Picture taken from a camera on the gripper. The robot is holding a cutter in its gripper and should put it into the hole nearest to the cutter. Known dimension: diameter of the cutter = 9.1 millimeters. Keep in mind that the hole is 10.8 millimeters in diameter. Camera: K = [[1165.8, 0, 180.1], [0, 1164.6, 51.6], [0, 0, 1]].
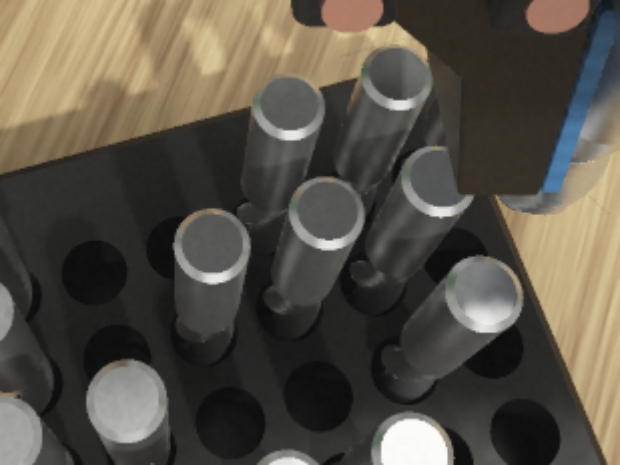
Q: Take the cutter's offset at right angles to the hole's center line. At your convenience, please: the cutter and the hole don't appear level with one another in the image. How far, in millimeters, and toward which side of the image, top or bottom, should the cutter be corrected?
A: Toward the top, 3.6 mm

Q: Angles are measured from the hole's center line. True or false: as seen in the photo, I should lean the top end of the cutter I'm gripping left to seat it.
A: False

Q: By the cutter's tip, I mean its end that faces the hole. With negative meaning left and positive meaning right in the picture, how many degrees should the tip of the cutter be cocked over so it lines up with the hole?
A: -6°

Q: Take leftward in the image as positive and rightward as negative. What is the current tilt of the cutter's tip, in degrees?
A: -6°

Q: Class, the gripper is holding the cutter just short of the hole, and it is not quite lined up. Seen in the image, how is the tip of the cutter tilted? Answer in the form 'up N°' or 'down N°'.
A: up 4°

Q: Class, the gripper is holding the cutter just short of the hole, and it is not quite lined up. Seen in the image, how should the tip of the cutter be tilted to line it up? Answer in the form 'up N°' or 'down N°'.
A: down 4°

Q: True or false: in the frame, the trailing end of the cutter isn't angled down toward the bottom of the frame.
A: False
